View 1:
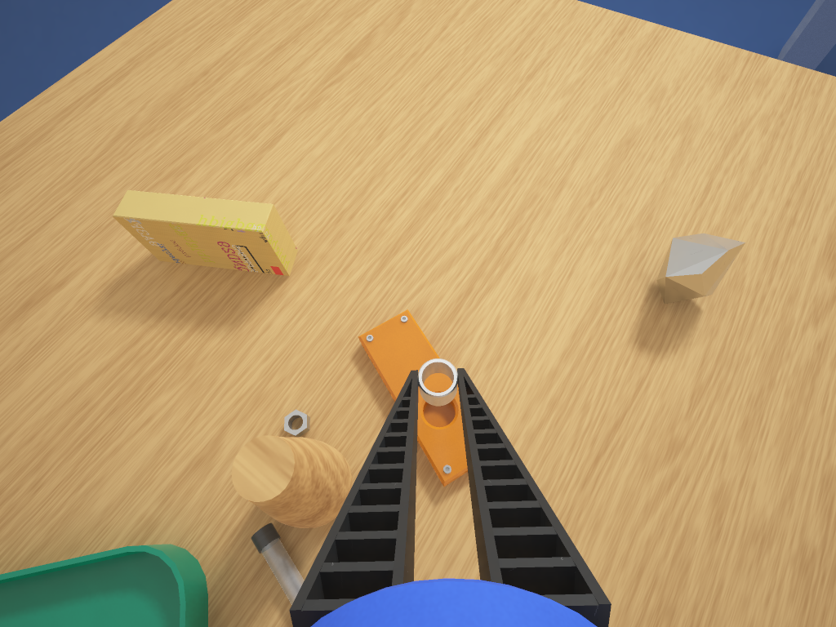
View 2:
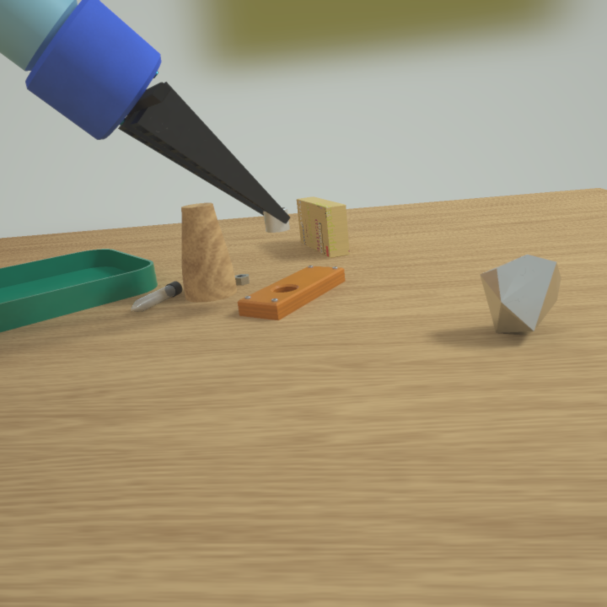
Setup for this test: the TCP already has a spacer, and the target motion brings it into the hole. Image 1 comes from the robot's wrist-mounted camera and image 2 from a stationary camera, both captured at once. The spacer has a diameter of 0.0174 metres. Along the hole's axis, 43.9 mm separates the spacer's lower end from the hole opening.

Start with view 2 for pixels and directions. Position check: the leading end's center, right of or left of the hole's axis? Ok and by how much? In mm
left, 0.1 mm
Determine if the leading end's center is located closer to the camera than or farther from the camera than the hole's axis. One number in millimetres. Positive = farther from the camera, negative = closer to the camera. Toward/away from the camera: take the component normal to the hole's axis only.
-0.1
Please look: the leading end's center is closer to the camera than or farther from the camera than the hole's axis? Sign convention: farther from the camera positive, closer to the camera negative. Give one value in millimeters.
-0.1
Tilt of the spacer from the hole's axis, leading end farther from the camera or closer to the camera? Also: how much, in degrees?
0.0°
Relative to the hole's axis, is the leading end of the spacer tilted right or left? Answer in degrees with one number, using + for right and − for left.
0.0
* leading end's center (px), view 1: [438, 387]
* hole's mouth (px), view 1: [439, 409]
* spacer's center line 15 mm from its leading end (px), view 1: [437, 377]
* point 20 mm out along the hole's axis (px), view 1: [438, 400]
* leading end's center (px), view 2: [277, 230]
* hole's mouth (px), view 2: [284, 288]
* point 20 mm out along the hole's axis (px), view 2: [281, 262]
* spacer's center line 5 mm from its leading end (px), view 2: [277, 223]
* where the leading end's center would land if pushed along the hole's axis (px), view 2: [284, 288]
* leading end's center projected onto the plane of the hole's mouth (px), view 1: [439, 410]
